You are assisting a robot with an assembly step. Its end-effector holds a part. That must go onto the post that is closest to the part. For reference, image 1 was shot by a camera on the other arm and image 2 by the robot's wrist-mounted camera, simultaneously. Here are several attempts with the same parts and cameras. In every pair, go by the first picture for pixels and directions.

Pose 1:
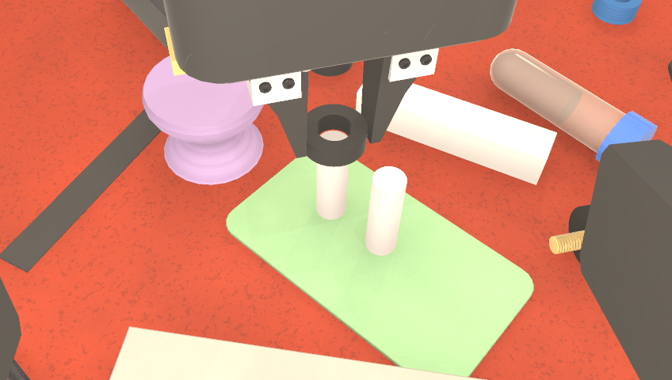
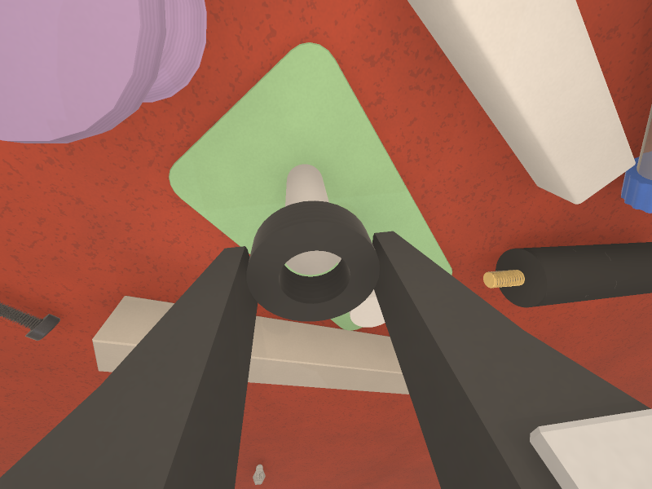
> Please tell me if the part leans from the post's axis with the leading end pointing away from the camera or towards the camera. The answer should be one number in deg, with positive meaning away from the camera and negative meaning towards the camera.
0
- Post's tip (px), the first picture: [333, 142]
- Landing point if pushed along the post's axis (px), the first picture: [333, 142]

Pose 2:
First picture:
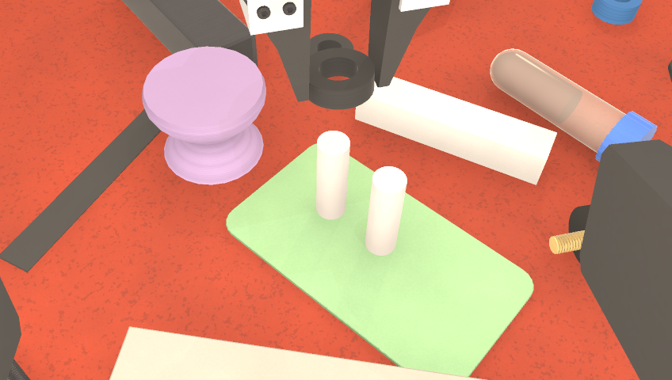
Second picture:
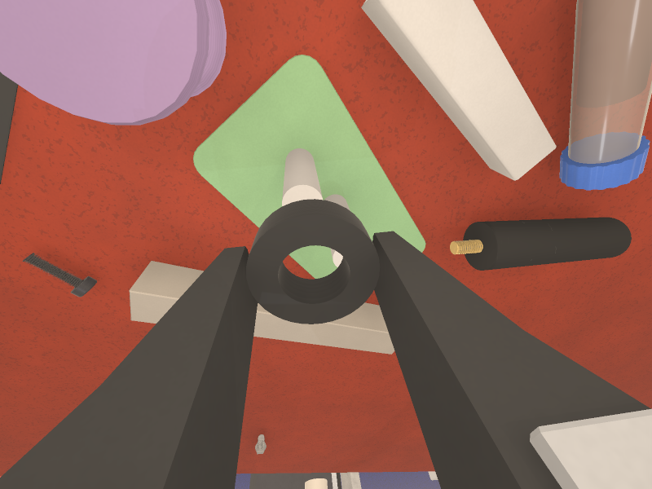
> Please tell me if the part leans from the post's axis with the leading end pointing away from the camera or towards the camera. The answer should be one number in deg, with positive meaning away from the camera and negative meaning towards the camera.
-5
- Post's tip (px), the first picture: [333, 142]
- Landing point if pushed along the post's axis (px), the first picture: [336, 139]

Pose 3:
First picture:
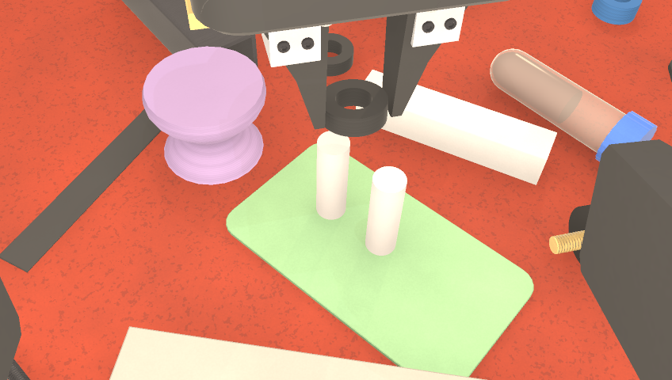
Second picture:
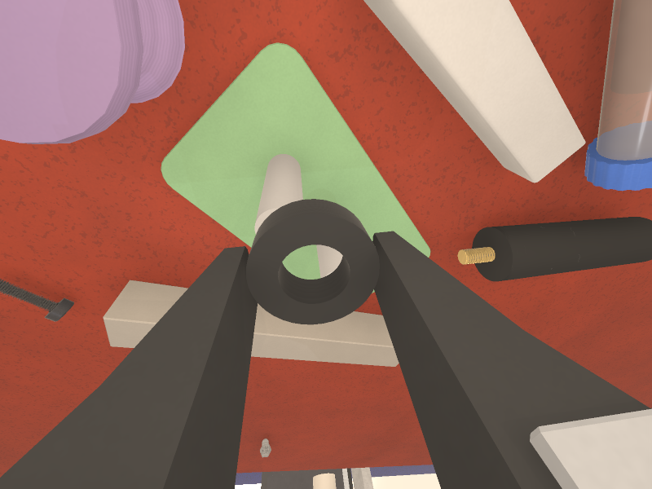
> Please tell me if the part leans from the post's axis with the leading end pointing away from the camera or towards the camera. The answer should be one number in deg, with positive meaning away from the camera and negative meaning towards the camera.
-8
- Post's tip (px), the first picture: [333, 142]
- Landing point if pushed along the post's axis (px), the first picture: [351, 138]

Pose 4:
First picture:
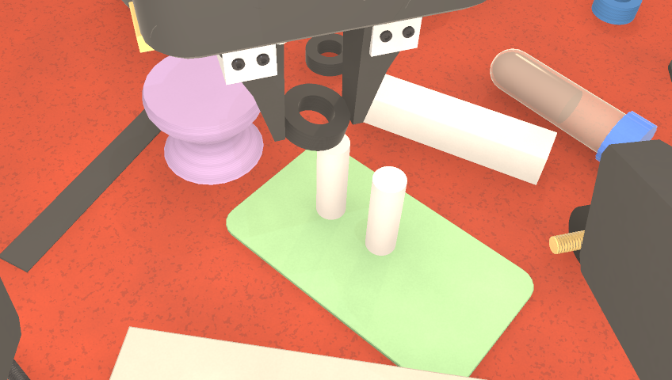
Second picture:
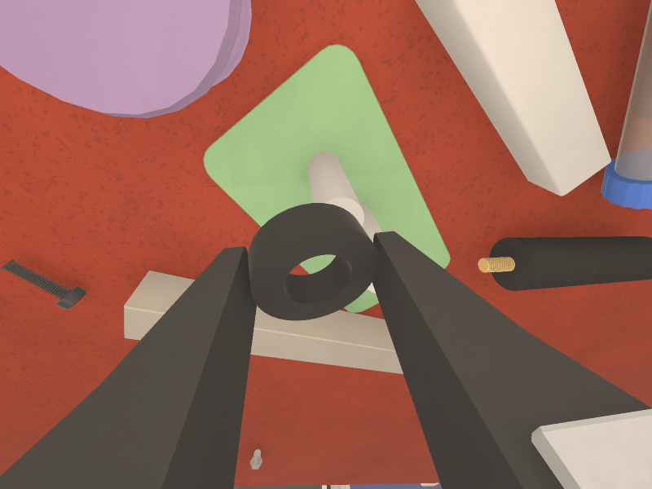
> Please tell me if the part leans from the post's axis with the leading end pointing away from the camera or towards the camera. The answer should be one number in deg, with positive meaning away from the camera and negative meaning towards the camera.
3
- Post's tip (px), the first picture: [333, 142]
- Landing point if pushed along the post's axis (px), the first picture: [311, 147]

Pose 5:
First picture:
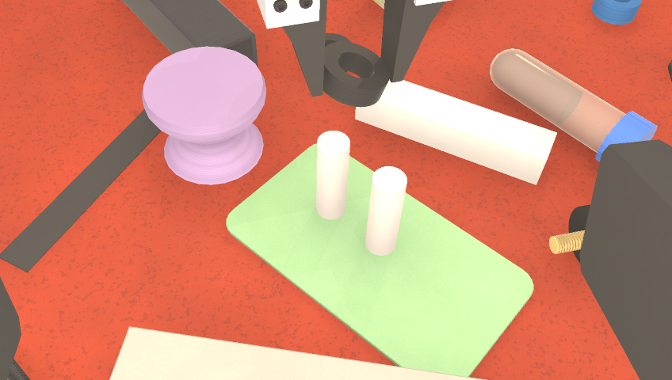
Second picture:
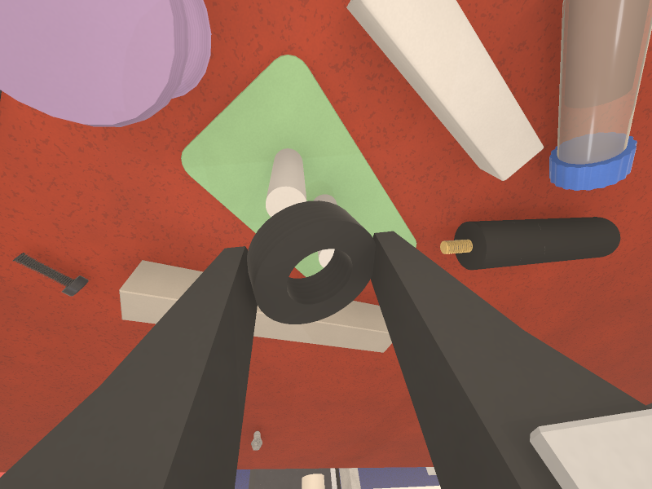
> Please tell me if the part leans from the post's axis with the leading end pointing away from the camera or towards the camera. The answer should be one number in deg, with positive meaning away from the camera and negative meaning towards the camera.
-5
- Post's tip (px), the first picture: [333, 142]
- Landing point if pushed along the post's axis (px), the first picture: [345, 136]
